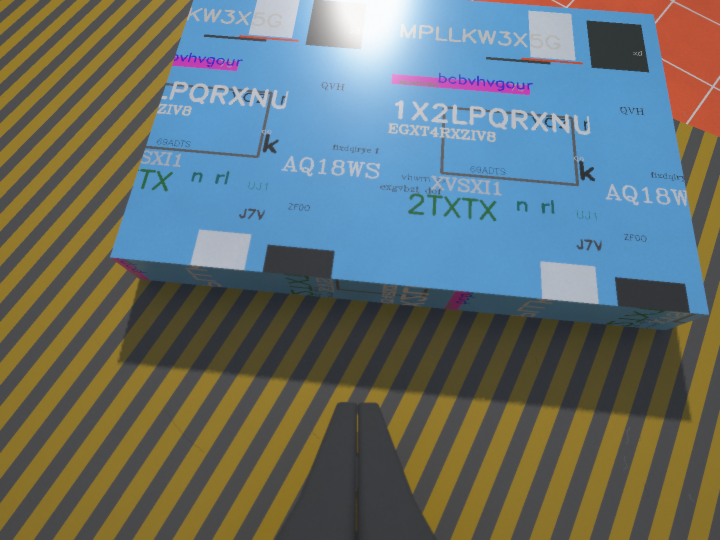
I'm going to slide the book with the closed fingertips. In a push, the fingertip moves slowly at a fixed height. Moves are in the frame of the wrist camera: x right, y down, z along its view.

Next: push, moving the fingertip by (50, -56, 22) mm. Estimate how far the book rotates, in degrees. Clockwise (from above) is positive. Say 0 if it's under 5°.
-16

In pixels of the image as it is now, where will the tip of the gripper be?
(505, 227)

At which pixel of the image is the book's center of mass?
(411, 139)

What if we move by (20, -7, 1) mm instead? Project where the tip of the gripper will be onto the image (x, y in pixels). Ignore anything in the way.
(427, 387)

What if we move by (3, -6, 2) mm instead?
(367, 389)
